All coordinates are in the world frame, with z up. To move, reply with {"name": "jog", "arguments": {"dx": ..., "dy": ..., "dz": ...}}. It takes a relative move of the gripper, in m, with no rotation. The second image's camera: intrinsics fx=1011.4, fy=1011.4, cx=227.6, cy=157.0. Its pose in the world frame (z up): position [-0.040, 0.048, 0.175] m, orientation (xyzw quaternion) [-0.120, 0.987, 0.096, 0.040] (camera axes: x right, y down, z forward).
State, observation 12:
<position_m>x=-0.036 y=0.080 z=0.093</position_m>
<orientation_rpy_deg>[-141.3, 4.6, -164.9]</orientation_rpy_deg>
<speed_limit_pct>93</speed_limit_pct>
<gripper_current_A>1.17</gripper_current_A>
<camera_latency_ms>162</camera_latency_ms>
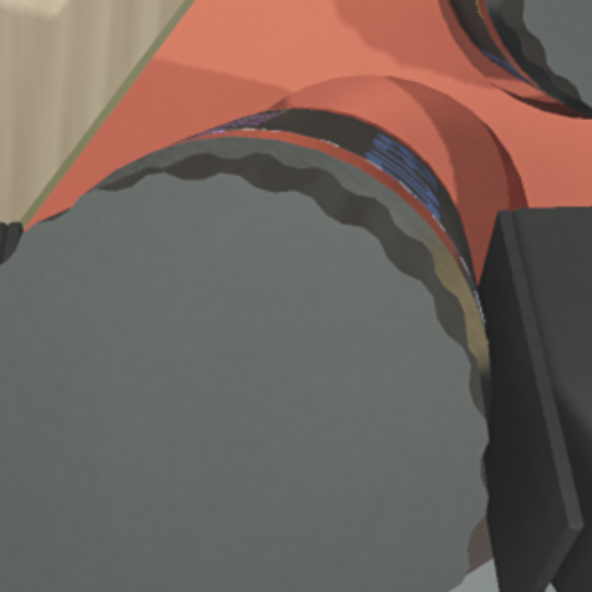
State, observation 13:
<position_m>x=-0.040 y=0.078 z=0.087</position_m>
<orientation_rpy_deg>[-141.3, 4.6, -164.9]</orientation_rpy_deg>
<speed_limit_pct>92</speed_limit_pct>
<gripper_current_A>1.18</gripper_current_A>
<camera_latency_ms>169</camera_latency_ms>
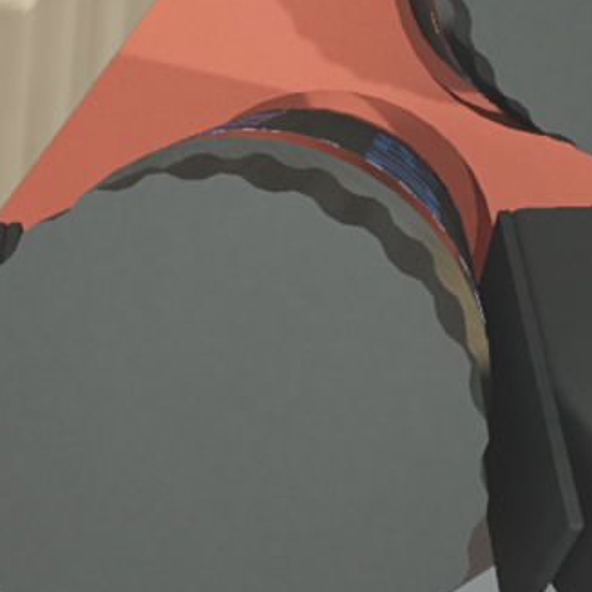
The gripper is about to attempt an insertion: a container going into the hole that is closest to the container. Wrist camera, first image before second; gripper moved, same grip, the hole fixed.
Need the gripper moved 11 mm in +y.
{"name": "jog", "arguments": {"dx": 0.000, "dy": 0.011, "dz": 0.000}}
